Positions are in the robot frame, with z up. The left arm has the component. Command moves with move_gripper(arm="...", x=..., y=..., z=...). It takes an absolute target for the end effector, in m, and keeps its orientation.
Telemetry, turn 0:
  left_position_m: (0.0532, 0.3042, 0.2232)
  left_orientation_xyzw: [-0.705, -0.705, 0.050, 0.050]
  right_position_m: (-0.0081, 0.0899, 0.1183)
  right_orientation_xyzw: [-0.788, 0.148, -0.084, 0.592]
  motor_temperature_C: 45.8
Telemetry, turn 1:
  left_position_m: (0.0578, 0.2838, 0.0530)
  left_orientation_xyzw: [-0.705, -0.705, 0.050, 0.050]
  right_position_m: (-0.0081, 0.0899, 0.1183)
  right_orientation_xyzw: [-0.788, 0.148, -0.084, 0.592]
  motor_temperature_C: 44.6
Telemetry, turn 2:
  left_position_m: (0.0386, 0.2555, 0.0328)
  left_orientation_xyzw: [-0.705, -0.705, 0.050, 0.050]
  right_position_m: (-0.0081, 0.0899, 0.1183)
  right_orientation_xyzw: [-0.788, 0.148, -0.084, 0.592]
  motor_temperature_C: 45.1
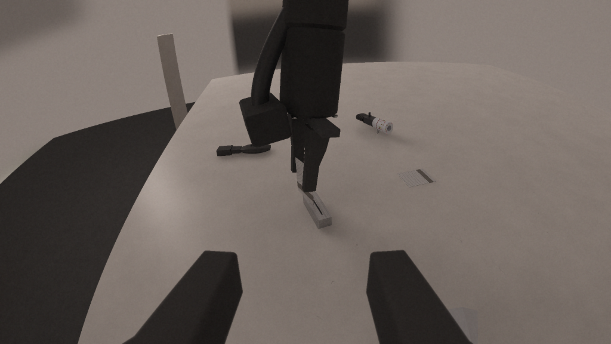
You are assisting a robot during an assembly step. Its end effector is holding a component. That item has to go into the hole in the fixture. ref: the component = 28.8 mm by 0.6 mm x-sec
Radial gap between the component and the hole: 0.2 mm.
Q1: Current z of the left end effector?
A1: 0.0328 m
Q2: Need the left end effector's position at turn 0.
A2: (0.0532, 0.3042, 0.2232)
